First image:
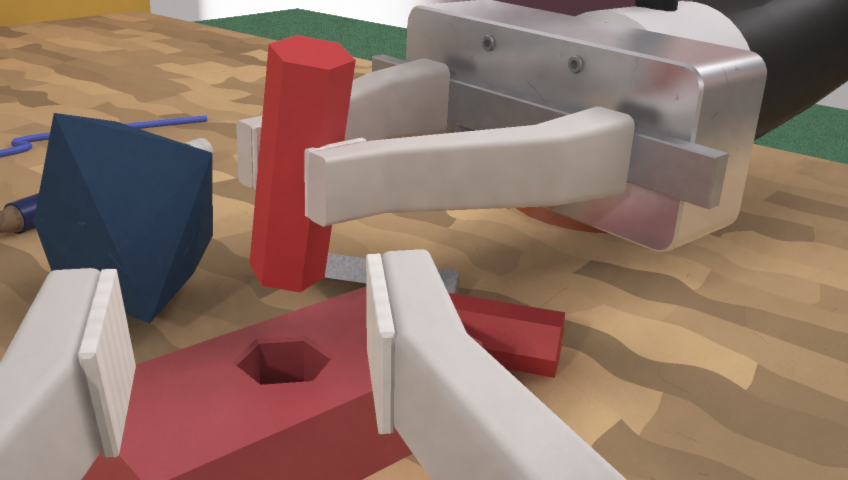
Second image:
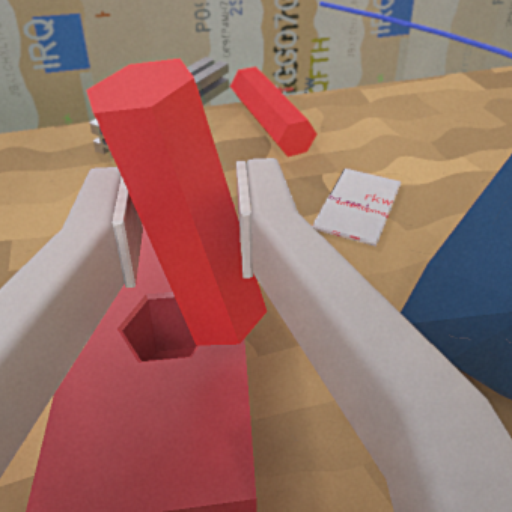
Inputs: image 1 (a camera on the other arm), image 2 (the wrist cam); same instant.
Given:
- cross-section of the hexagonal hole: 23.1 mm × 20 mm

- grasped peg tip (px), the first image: (287, 270)
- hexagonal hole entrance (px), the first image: (283, 358)
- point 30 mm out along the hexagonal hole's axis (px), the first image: (282, 249)
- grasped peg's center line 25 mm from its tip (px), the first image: (296, 188)
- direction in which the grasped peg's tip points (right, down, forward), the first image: [-0.18, 0.83, 0.53]
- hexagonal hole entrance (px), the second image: (167, 324)
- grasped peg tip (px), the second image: (225, 313)
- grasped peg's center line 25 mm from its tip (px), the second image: (196, 234)
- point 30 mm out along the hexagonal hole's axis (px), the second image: (154, 237)
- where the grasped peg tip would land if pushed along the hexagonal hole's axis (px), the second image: (228, 355)
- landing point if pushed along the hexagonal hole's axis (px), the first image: (287, 321)

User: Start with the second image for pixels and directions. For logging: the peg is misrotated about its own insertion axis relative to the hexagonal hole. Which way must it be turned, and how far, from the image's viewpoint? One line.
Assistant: counterclockwise 14 degrees

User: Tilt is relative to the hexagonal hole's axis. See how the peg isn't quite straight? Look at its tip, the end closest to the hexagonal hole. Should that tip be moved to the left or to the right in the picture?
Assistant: Left

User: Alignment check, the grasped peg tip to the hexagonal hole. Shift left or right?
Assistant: left

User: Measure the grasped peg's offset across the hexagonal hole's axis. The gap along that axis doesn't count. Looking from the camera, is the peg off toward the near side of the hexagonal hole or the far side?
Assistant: Near side
